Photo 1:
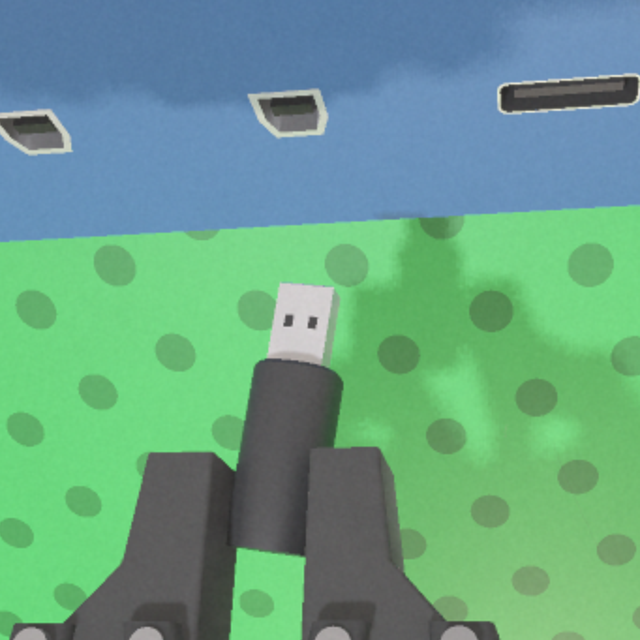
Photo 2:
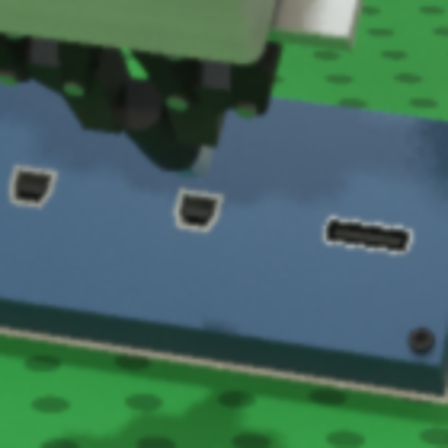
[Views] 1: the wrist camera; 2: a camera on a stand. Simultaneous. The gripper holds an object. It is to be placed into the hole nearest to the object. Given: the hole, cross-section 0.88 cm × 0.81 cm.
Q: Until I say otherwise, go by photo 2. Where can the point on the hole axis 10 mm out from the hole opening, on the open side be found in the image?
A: (190, 192)
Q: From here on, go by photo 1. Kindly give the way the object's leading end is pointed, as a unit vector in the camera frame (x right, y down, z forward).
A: [0.14, -0.98, 0.17]
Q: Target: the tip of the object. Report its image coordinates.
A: (313, 292)
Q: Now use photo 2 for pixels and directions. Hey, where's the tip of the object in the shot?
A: (194, 163)
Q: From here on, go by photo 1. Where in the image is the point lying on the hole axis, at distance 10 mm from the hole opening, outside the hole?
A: (287, 168)
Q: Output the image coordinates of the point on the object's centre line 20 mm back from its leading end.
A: (291, 425)
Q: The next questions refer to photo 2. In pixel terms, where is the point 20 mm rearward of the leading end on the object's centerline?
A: (165, 133)
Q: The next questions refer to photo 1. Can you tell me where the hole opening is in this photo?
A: (291, 114)
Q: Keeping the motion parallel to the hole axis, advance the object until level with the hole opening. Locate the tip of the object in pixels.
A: (323, 121)
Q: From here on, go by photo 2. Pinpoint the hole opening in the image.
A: (197, 211)
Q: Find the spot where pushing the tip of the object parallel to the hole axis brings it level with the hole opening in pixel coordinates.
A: (213, 221)
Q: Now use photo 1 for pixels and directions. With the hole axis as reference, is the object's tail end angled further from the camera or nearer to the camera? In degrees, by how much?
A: 11 degrees further
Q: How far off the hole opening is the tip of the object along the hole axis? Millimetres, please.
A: 30.3 mm
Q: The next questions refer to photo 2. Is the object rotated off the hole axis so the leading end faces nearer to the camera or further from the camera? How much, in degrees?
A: 3 degrees further
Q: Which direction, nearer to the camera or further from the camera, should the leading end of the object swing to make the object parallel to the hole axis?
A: nearer
